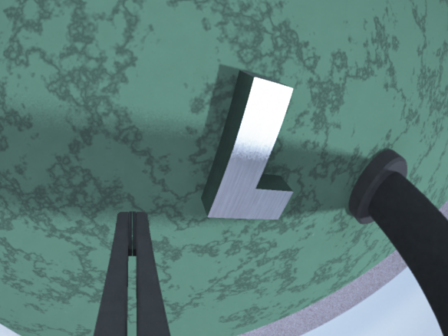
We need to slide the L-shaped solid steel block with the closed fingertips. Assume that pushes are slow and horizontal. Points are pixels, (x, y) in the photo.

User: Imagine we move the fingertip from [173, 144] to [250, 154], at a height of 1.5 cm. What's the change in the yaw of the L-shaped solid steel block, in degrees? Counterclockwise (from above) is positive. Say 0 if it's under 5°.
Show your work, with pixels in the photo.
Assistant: In the photo, it goes mostly right.
The center of mass is at [249, 164].
The push's line passes above the center of mass.
Pushing right, above the center of mass, turns it clockwise.
Answer: -16
